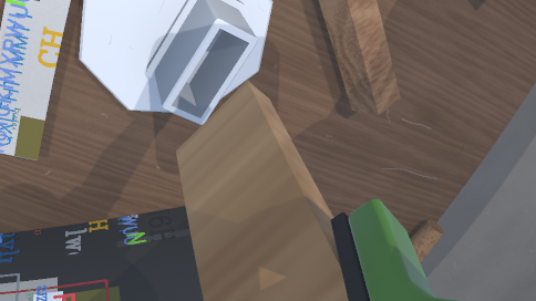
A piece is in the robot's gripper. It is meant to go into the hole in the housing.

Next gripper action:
Tilt the piece's tail end 5° away from the camera, pivoting on its tip. Roll it 13° counterclockwise, as seen from its tail end. Shift the piece 2 mm right and 2 mm away from the camera. Then slide it straight in.
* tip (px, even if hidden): (221, 124)
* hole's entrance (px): (209, 74)
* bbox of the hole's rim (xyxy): [171, 28, 249, 118]
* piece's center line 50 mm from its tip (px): (278, 286)
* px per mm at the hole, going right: 4.0
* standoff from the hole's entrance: 25 mm
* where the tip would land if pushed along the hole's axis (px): (201, 71)
